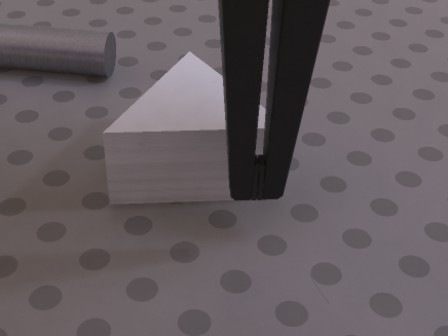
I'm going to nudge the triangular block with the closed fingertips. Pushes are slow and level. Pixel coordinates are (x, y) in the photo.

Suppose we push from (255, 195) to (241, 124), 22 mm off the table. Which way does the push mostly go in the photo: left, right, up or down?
up

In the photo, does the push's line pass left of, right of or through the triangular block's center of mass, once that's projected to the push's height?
Right of it

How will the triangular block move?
It slides, and turns counterclockwise by about 25° (seen from above).
